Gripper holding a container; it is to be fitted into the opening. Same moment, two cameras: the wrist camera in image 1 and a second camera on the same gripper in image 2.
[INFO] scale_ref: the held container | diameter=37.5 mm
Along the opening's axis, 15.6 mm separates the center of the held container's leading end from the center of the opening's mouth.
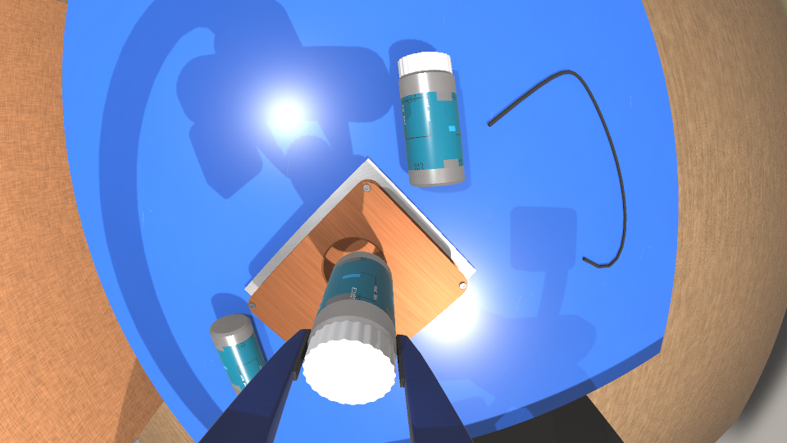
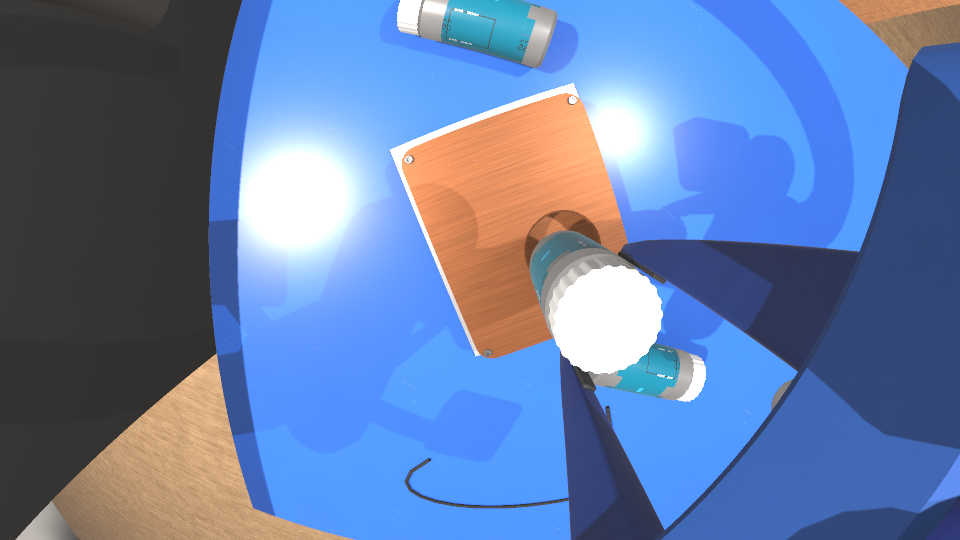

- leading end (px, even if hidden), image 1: (361,278)
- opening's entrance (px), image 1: (354,269)
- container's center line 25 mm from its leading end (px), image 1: (359,298)
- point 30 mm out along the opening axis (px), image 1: (350,287)
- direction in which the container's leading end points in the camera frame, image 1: [-0.03, -0.27, 0.96]
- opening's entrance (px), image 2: (563,249)
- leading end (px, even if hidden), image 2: (564,265)
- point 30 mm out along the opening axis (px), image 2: (576,262)
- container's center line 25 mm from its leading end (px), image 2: (573,276)
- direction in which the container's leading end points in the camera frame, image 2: [0.05, -0.22, 0.97]
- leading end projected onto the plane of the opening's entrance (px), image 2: (558,258)
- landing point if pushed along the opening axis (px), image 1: (363,269)

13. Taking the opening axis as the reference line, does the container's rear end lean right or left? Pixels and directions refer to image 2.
left

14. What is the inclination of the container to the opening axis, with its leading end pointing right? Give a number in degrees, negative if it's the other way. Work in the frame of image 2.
3

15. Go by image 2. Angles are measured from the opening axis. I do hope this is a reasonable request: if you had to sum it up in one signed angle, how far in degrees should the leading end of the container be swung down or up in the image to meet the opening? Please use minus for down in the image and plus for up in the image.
+2°

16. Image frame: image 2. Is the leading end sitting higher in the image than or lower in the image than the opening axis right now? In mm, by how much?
5.3 mm lower

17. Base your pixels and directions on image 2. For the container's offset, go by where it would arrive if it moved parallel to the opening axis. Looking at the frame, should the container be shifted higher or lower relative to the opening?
Higher
